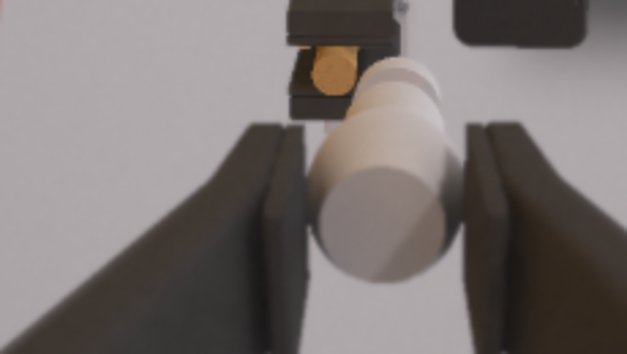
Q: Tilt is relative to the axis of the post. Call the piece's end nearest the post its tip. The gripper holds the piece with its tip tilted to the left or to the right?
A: The tip is tilted to the right.
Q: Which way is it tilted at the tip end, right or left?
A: right
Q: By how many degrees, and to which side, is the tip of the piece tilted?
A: 3° to the right
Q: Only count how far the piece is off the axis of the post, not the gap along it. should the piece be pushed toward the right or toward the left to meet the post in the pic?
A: toward the left
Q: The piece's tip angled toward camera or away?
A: away
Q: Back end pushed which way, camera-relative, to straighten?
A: Away from the camera.
